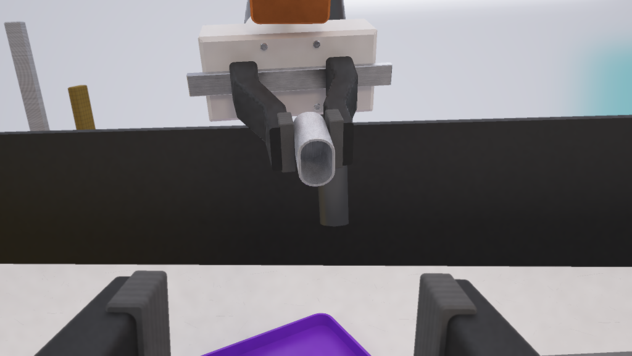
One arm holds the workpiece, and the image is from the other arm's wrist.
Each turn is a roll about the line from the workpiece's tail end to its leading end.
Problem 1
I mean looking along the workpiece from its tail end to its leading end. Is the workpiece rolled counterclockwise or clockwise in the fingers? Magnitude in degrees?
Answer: clockwise, 1°
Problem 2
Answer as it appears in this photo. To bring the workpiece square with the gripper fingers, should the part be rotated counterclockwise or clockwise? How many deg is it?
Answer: clockwise, 1°
